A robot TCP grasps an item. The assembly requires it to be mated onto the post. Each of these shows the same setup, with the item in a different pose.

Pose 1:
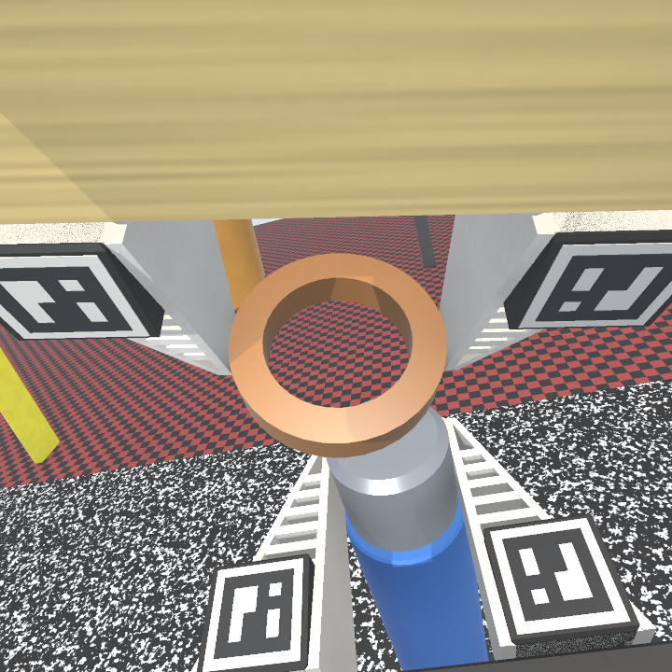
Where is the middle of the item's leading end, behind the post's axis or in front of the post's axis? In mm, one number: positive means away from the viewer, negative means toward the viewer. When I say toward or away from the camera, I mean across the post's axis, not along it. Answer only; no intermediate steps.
4.9

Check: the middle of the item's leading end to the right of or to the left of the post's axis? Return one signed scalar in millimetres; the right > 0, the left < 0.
-4.5

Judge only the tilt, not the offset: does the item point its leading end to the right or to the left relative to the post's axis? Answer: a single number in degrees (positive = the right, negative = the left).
-8

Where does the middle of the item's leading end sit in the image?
(338, 358)

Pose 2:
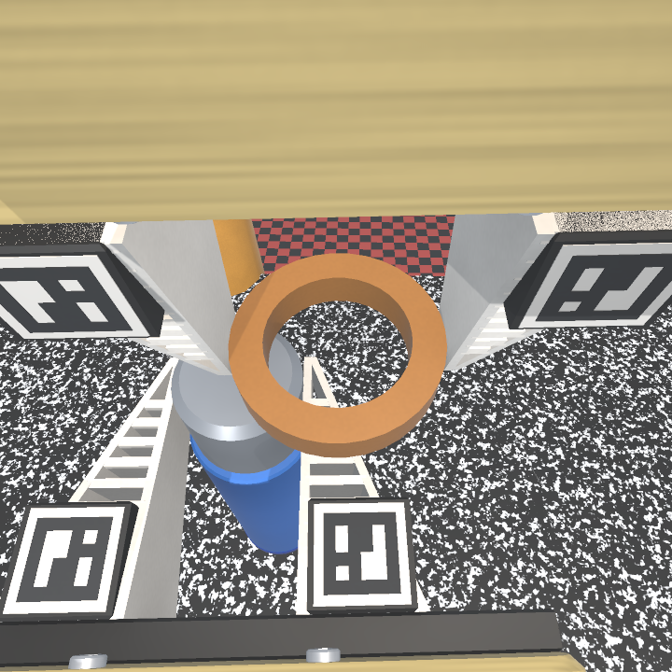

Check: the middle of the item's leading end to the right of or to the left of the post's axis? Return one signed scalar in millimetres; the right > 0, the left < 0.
19.9

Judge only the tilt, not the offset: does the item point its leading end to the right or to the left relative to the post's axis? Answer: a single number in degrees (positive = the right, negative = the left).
2

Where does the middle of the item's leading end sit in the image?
(338, 358)

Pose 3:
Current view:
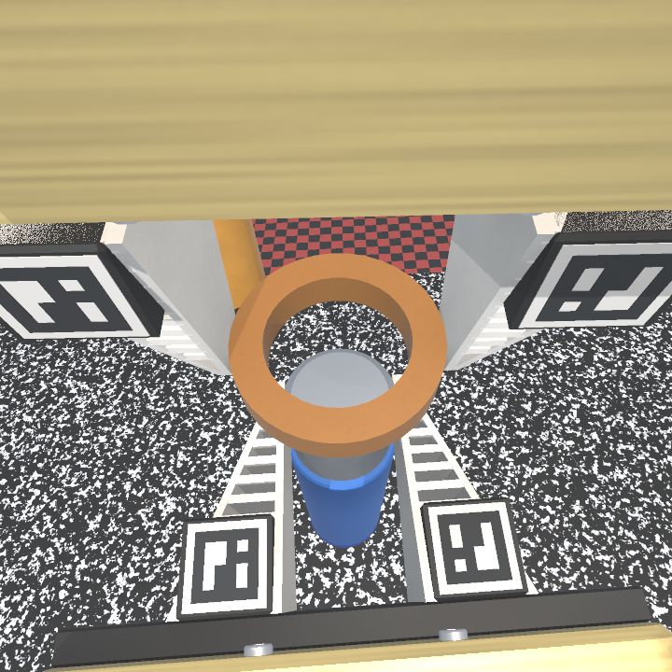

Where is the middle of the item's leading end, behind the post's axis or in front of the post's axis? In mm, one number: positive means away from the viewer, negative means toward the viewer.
0.0

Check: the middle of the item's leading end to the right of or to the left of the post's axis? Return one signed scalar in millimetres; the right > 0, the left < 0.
0.0

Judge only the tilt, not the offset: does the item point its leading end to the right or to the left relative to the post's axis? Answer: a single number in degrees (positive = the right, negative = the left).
0

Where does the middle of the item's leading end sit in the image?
(338, 358)

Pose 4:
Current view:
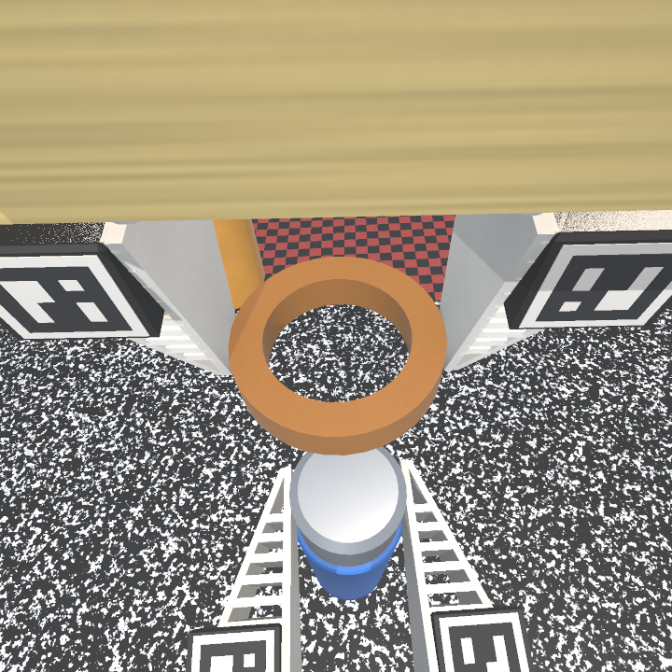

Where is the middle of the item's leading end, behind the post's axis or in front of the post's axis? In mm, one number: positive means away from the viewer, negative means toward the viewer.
18.1

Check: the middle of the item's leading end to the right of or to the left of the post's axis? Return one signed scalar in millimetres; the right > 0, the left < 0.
-1.1

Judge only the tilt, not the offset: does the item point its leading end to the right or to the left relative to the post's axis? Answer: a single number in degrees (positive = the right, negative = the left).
1

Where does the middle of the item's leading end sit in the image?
(338, 358)

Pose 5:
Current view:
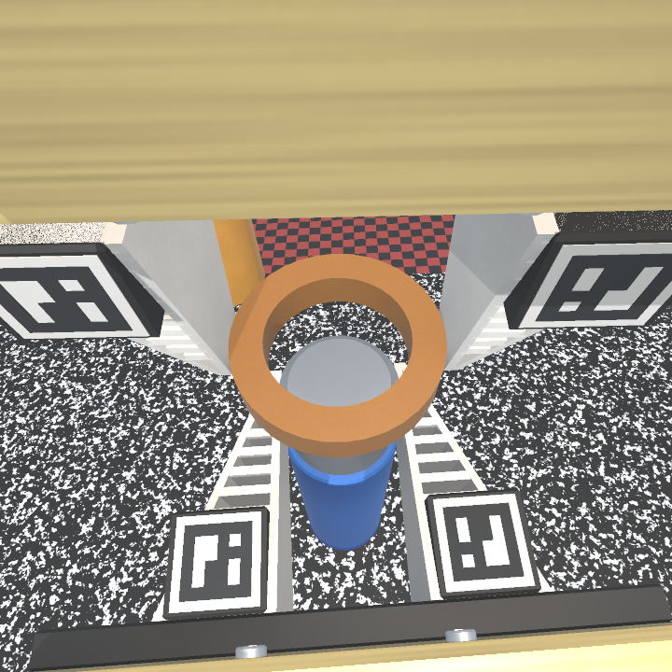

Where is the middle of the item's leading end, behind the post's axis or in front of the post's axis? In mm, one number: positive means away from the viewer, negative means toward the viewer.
-0.1

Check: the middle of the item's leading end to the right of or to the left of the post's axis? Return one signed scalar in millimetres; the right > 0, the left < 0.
0.0

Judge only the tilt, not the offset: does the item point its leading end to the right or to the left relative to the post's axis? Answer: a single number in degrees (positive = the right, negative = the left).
0

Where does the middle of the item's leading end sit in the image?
(338, 358)

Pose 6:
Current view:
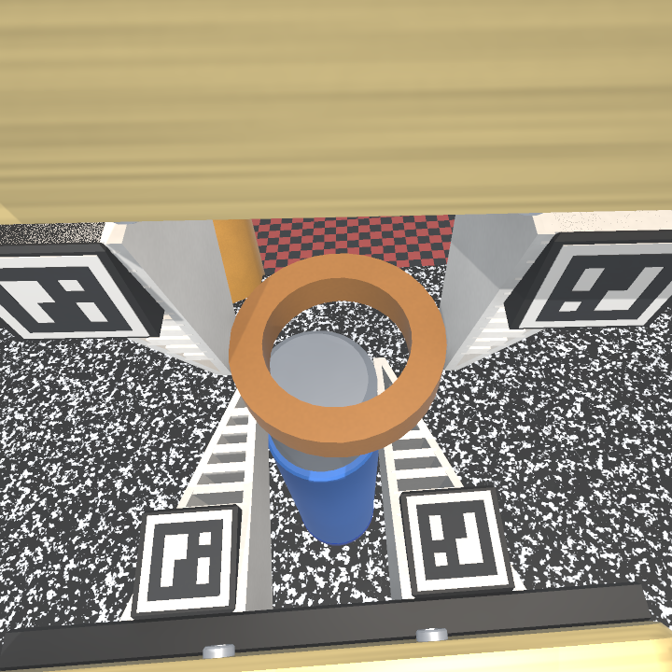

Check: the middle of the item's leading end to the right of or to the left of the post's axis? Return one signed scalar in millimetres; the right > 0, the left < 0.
5.2

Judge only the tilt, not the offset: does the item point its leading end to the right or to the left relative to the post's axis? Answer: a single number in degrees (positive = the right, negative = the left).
1

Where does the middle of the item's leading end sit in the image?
(339, 358)

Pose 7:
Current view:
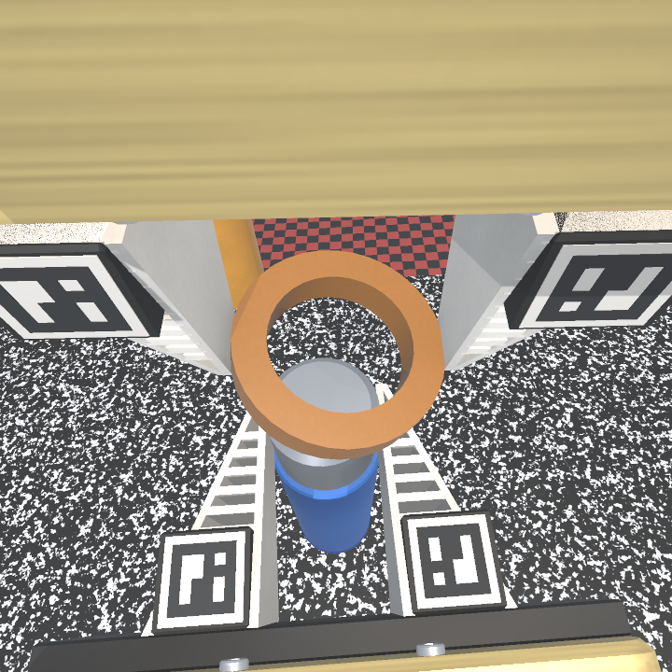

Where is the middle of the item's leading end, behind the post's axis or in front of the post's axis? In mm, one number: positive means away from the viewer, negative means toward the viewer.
2.0

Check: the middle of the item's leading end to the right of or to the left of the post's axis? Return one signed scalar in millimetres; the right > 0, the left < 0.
3.5

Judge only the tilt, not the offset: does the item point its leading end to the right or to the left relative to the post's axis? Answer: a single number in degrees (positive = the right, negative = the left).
-11

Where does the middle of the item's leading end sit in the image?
(334, 357)

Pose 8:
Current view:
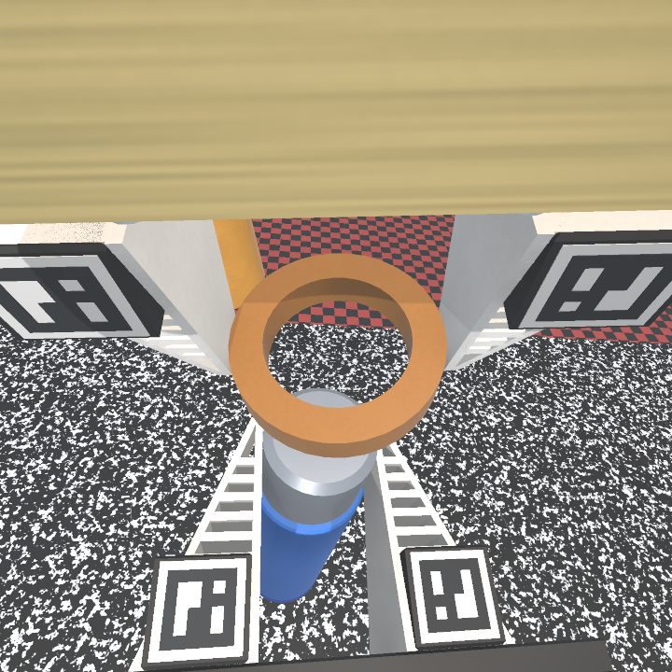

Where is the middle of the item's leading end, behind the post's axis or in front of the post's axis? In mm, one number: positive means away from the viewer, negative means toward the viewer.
5.2

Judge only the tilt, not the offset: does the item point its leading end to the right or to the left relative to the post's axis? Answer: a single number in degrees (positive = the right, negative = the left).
8

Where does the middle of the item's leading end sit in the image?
(338, 358)
